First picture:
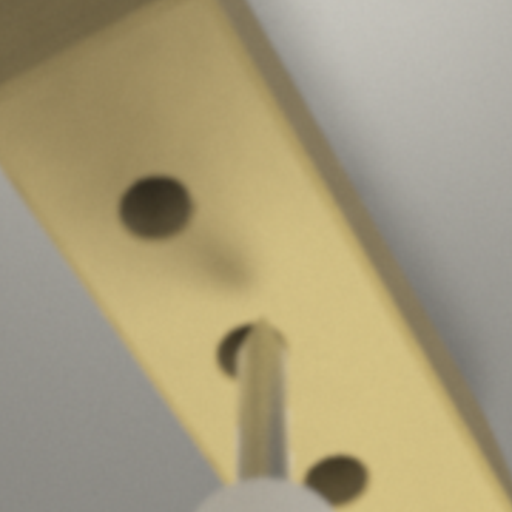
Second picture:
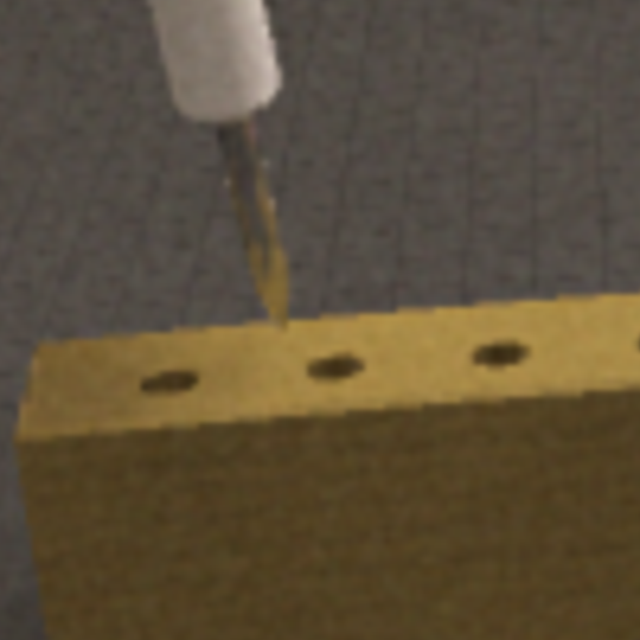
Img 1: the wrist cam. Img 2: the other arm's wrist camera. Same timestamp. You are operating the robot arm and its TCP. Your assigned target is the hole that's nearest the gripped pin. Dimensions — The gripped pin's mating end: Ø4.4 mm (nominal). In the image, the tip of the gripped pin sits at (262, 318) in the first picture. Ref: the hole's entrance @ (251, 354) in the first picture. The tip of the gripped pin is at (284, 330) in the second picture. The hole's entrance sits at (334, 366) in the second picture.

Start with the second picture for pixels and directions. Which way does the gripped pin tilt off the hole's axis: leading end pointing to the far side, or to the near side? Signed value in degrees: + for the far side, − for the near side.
6.5
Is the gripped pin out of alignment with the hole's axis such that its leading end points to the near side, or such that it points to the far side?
Far side
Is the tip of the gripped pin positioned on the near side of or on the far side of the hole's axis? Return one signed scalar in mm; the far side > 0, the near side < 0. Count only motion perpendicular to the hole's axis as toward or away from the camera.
4
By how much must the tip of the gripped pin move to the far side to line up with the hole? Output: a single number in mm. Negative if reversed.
-4
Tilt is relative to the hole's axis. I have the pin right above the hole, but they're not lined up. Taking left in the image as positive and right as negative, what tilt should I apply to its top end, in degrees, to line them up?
-6.2°
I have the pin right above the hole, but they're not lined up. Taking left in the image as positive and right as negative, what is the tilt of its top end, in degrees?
6.2°
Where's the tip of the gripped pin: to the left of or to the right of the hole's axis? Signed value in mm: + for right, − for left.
-5
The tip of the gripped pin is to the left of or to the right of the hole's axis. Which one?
Left
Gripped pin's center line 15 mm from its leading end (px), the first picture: (263, 414)
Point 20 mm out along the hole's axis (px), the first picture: (287, 489)
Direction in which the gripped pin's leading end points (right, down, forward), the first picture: [0.00, -0.47, 0.88]
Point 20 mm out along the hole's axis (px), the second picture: (318, 204)
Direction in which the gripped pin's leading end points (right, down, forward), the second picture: [0.11, 0.76, 0.65]
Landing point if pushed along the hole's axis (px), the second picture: (287, 357)
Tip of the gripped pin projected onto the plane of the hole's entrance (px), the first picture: (256, 297)
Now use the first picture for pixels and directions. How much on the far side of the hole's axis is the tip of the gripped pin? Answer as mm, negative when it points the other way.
-6
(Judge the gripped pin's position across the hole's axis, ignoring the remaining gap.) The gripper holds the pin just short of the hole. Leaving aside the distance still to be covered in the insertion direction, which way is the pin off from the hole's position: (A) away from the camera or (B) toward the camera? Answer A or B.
B
